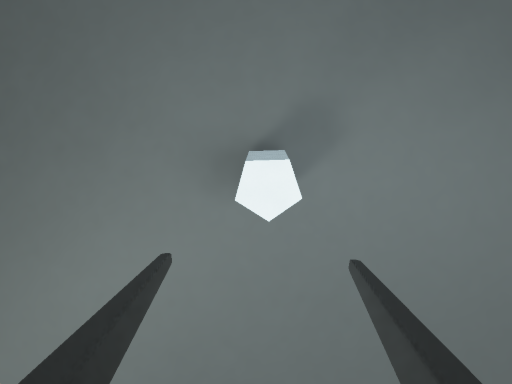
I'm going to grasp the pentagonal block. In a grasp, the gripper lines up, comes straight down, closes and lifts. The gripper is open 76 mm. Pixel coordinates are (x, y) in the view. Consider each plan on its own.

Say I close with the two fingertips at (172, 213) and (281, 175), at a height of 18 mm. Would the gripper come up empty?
Yes.

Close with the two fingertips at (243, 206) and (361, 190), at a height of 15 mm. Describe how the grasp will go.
It slips out as the fingers close.

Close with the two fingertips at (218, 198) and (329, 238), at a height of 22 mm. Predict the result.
A finger catches its edge, and pushes it aside.
